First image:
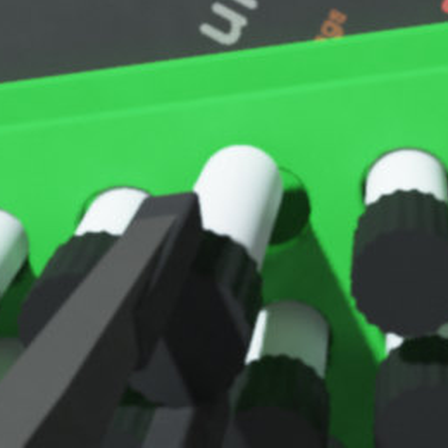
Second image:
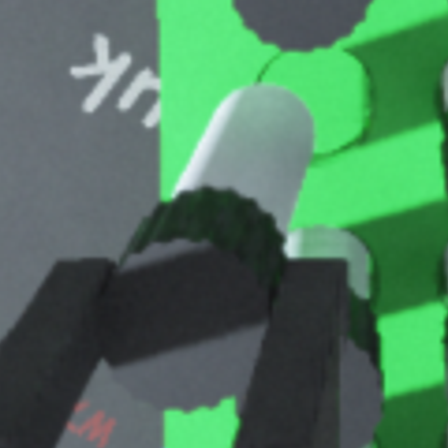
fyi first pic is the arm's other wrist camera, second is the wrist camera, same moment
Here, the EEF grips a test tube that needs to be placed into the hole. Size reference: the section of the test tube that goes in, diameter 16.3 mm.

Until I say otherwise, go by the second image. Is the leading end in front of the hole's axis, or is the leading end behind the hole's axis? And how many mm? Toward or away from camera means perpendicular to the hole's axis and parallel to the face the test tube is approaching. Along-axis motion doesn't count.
behind, 4 mm

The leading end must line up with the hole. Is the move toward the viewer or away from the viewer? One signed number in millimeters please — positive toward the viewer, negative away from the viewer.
4
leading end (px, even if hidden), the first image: (242, 185)
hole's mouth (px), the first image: (265, 212)
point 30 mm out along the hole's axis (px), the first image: (242, 301)
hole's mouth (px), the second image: (314, 104)
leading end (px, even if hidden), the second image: (265, 132)
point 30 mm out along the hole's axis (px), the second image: (306, 187)
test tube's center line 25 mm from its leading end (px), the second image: (235, 204)
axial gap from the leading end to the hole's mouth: 3 mm
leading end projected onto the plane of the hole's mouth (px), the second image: (266, 126)
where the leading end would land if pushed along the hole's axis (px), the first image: (244, 178)
